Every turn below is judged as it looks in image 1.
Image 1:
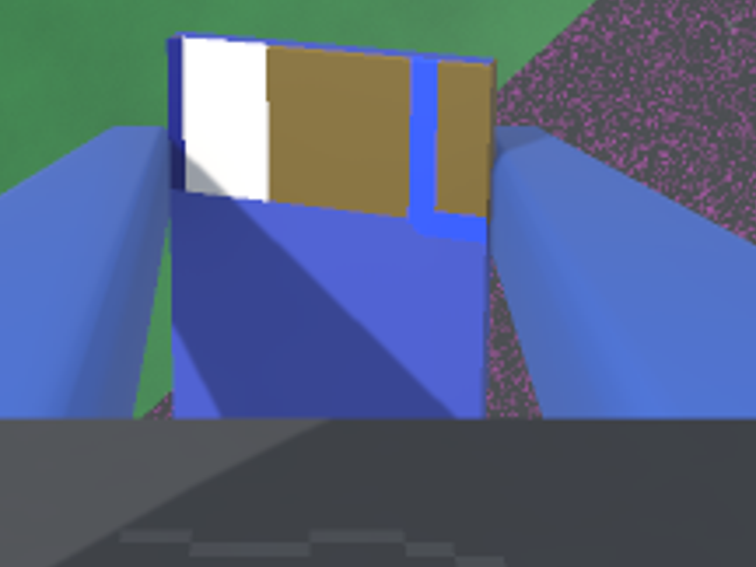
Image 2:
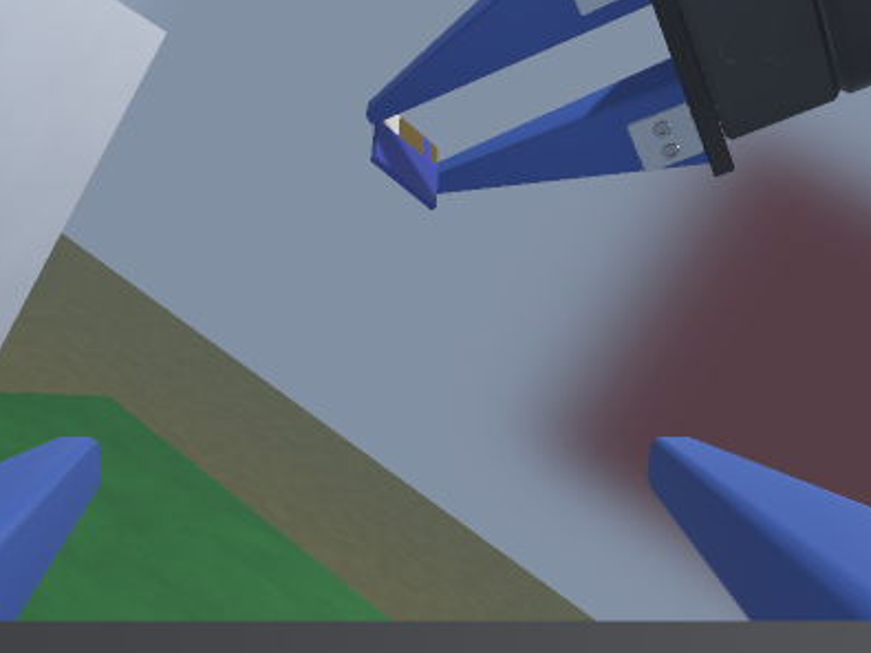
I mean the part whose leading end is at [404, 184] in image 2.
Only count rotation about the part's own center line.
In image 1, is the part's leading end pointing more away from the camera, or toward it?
away
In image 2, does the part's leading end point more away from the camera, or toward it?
toward
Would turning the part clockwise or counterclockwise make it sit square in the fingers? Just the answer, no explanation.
counterclockwise
